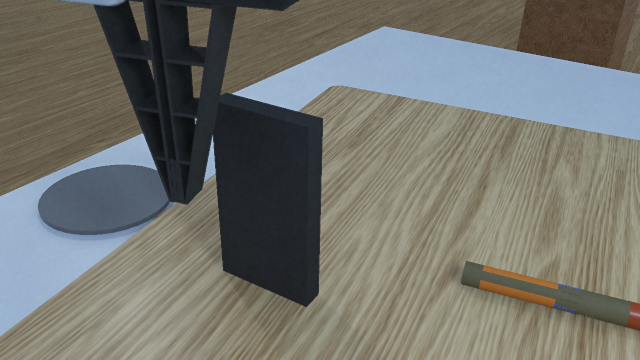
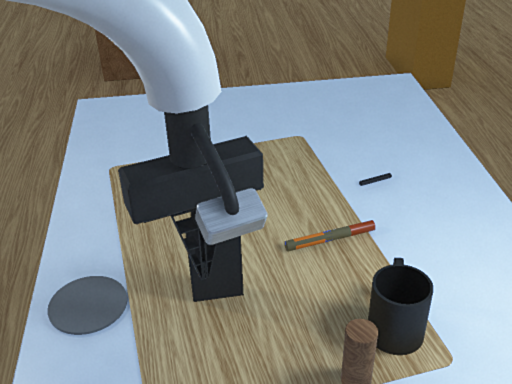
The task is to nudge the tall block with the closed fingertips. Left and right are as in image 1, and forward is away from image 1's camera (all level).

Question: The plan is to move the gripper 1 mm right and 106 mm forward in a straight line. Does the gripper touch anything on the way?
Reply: Yes.
